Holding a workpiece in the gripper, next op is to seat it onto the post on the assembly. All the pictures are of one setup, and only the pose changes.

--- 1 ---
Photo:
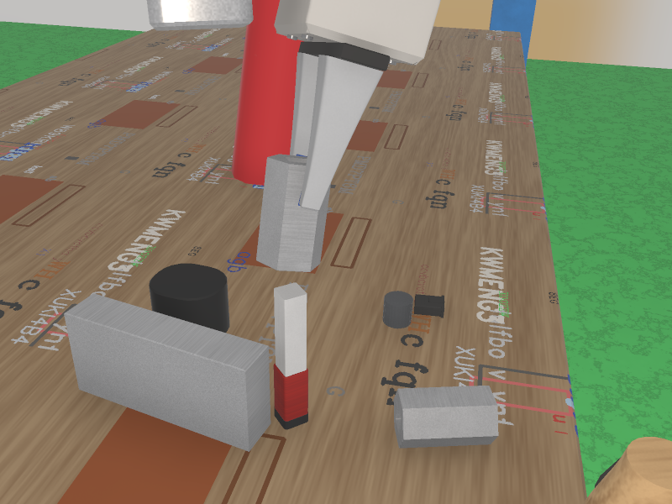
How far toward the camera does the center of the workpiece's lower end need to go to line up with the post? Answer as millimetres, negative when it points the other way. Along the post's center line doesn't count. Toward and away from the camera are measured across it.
-2
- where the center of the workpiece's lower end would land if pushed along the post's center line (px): (288, 293)

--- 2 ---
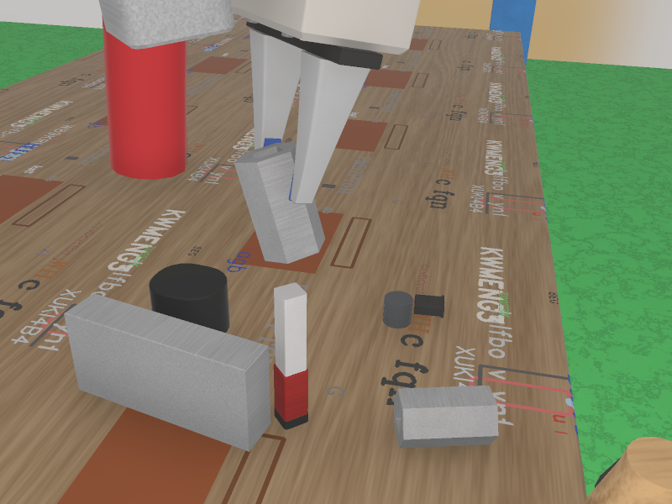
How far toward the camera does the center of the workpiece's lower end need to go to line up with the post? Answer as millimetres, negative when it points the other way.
+1
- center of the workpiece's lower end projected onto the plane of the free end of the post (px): (295, 289)
